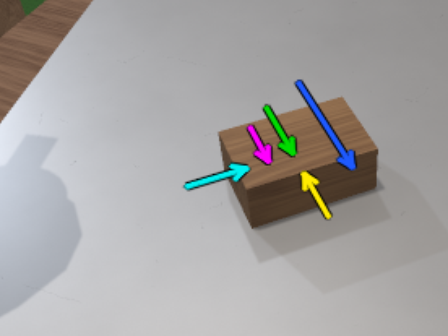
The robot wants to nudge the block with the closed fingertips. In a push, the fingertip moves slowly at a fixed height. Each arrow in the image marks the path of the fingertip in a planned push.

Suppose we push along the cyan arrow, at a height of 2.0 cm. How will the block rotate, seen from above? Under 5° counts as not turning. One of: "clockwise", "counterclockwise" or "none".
none
